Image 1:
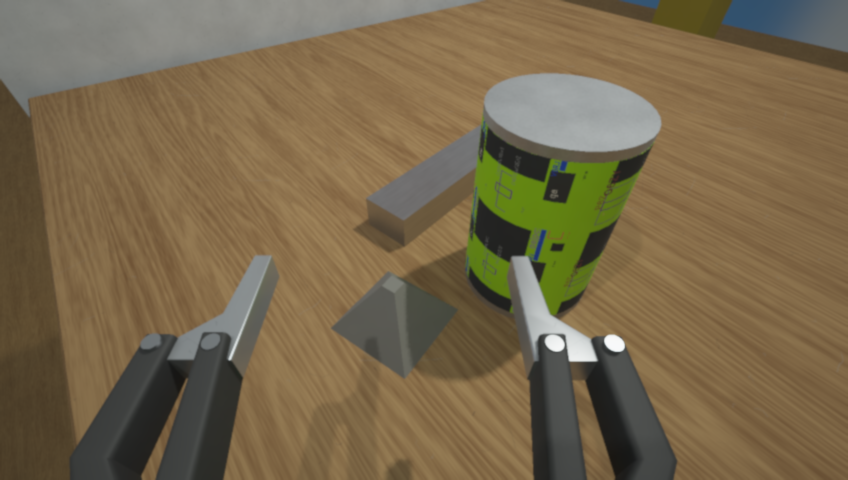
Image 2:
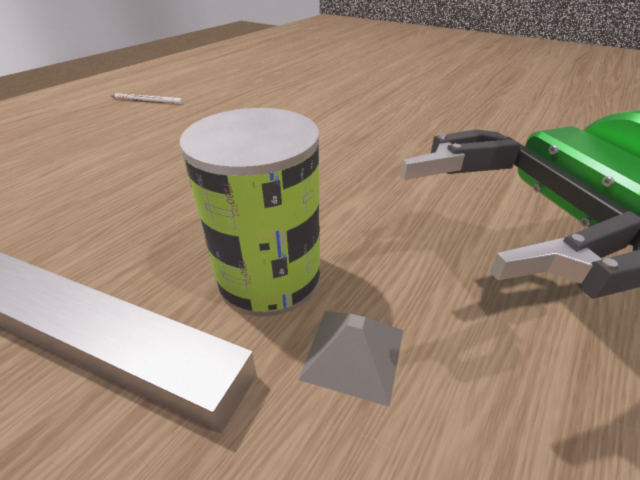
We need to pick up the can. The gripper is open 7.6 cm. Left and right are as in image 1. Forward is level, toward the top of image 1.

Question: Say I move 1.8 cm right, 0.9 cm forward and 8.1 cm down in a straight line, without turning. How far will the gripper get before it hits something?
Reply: About 6.2 cm
